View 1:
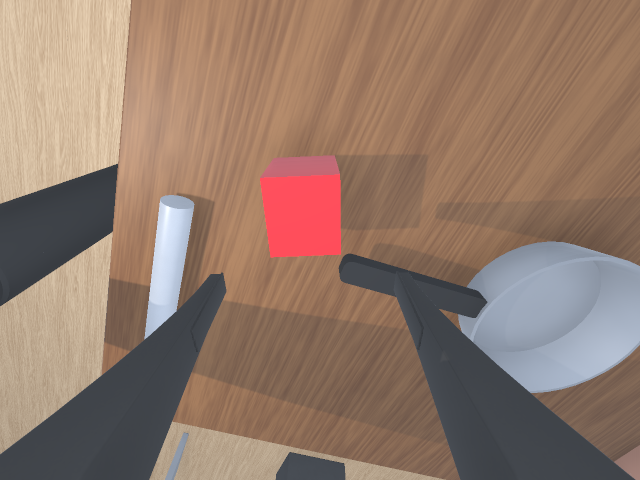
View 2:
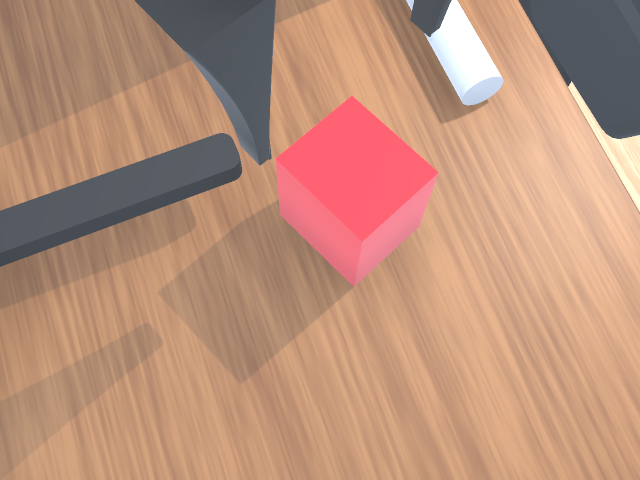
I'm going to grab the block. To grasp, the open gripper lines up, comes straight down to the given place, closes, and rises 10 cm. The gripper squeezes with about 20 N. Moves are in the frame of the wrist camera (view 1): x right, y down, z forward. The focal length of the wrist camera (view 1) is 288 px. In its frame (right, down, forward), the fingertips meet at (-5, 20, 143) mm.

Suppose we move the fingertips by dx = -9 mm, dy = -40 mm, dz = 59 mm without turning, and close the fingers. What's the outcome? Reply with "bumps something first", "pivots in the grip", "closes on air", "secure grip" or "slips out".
secure grip

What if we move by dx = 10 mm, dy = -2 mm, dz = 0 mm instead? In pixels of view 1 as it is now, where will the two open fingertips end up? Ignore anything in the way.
(244, 277) and (413, 275)

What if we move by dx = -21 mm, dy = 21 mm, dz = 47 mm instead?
(217, 303) and (344, 302)

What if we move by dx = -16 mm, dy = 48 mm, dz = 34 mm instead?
(216, 353) and (353, 351)

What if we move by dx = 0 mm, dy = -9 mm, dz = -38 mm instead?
(190, 271) and (421, 269)

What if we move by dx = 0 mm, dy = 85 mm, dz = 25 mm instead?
(239, 422) and (383, 420)

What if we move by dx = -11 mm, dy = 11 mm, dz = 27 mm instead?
(222, 294) and (365, 292)

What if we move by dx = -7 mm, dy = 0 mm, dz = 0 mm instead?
(211, 282) and (381, 280)

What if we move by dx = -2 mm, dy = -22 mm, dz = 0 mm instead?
(220, 238) and (389, 237)
